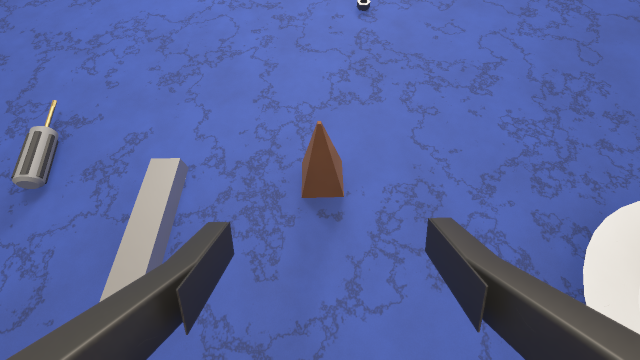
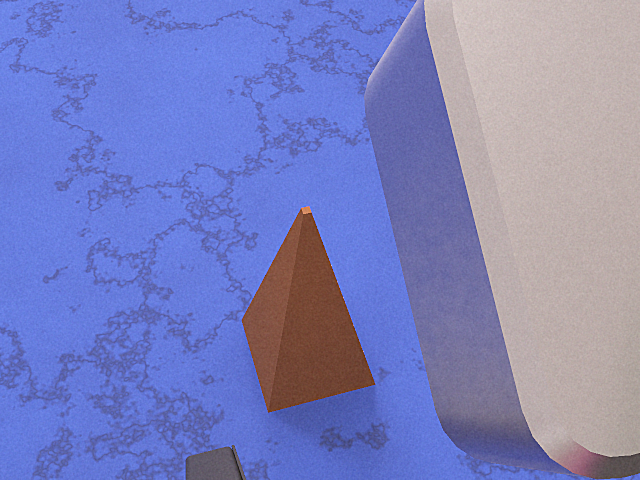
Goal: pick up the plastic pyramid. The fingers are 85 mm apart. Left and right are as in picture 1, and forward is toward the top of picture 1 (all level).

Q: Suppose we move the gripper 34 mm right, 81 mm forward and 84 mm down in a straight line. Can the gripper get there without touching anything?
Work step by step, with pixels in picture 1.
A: Path of the gripper's tip: (328, 236) to (367, 169)
Height above the table: 109 mm to 25 mm
After 107 mm, a finger hits the plastic pyramid at (308, 165).
Answer: No.
